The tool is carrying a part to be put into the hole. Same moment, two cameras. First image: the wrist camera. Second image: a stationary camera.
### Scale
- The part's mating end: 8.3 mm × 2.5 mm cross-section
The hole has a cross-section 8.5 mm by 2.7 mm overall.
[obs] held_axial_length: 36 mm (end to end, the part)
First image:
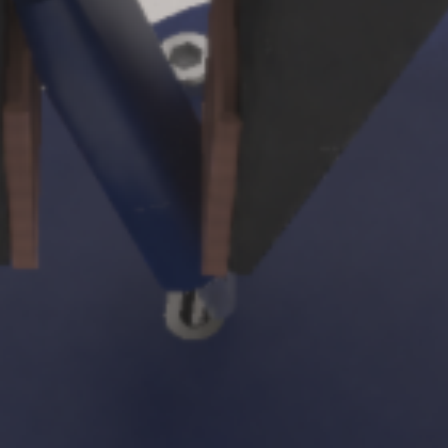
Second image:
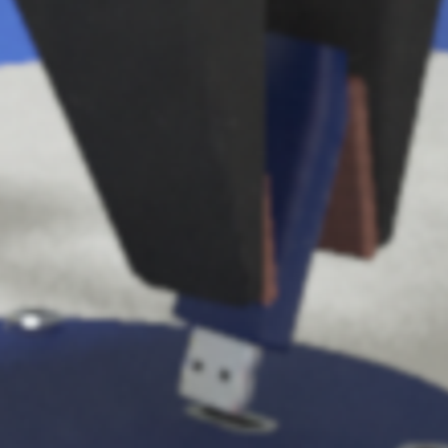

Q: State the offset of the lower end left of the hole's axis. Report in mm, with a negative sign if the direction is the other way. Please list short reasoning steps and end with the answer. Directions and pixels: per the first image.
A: Lower end at (222, 281), hole at (199, 287)
Gap along the axis ≈ 1.4 mm
Pushed straight in, it lands at (223, 292)
Its miss has a component of 23.6 px right
Scale that way ≈ 11.58 px/mm
Offset = 23.6 / 11.58 = 2.0 mm
Answer: -2.0
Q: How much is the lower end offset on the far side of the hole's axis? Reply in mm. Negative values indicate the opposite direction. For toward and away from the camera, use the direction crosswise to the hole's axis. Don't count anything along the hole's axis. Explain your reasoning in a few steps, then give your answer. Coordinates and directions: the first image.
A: The first image: lower end at (222, 281), hole at (199, 287)
The second image: lower end at (211, 405), hole at (231, 418)
Let g be the gap along the axis, d the offset away from the first image's camera, and s the offset to the right in the first image
s ≈ 2.0 mm
In the first image it looks 0.2 mm out along the axis: 0.61 g + 0.79 d - 0.01 s = 0.2
In the second image it looks 1.1 mm out along the axis: 0.96 g - 0.16 d - 0.21 s = 1.1
Solving: g = 1.4 mm, d = -0.8 mm
Answer: -0.8
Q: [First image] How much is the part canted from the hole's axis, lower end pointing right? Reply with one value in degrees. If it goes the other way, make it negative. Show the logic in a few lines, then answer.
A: Lower end at (222, 281)
30 mm back along its center line: (78, 19)
If it were straight, that would be at (187, 16)
The difference has a component of 109.1 px left
At about 14.05 px/mm, that's 109.1 / 14.05 = 7.8 mm
Its tail end leans asin(7.8 / 30) = 15° that way, so its lower end points right
Answer: 15
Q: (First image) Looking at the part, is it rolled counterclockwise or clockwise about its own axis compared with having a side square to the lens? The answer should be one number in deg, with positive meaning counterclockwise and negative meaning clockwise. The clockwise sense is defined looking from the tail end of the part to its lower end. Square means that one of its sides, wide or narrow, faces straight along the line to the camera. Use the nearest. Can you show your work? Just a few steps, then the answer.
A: Across its lower end, its midline runs from (208, 285) to (236, 278)
Square to the camera, that would run from (209, 289) to (235, 274)
So it's rolled about 22° clockwise
Answer: -22
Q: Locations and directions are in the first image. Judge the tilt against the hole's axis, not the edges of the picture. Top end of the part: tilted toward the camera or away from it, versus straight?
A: Away
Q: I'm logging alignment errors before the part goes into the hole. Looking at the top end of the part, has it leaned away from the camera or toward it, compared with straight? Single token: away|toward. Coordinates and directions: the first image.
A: away
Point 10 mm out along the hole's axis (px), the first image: (187, 210)
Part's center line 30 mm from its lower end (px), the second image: (286, 103)
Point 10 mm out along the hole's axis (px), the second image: (233, 316)
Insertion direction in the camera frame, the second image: [-0.02, 1.00, 0.04]
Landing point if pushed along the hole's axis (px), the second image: (211, 420)
